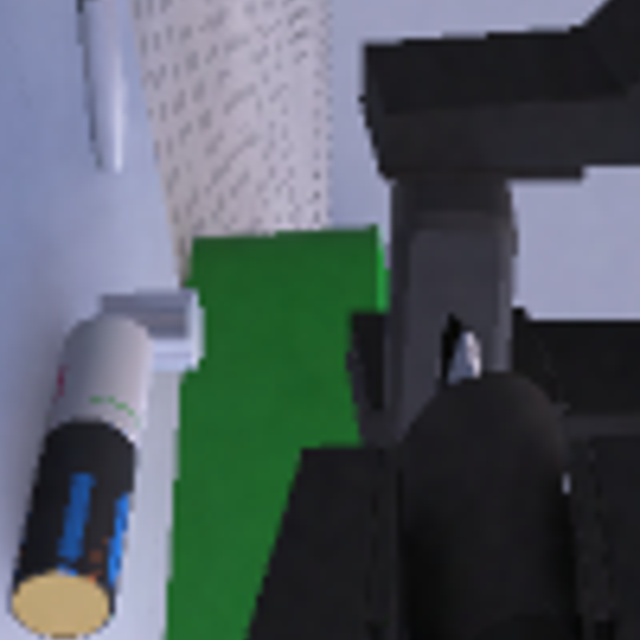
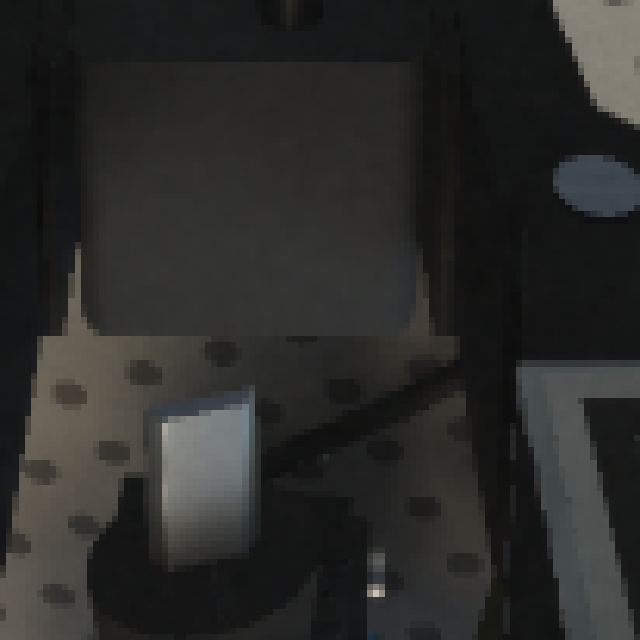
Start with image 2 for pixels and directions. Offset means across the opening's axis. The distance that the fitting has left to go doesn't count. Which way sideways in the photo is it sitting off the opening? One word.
left
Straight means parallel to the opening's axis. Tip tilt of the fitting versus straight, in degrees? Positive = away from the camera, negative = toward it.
+3°
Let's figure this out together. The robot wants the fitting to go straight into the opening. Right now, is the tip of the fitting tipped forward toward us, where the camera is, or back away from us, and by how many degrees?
Back away from us, 3 degrees.
